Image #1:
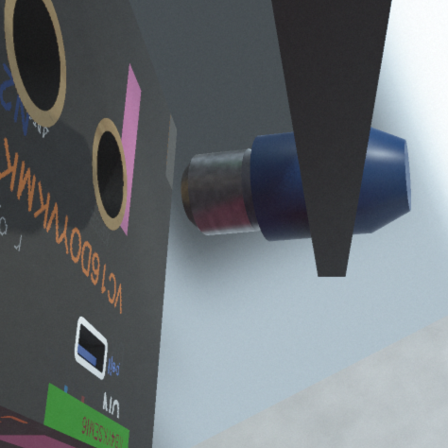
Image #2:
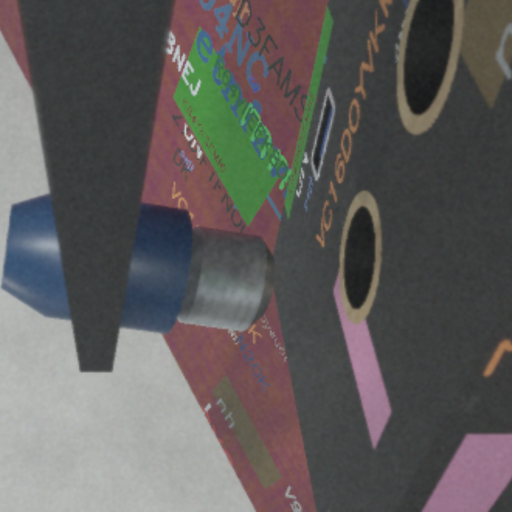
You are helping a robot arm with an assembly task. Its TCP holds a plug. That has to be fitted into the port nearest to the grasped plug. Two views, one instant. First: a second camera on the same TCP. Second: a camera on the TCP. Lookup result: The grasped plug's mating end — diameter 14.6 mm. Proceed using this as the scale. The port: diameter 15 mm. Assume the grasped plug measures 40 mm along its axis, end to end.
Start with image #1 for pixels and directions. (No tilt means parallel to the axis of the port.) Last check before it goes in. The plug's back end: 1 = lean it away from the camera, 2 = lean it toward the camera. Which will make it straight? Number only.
1

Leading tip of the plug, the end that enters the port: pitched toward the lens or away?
Away

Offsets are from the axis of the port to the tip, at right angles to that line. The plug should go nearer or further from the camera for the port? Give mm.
Nearer, 4.9 mm.

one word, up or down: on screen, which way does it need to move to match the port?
up

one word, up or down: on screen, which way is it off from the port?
down

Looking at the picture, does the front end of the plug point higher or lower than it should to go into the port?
lower

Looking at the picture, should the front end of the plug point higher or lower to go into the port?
higher

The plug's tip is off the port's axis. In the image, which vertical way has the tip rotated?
Down
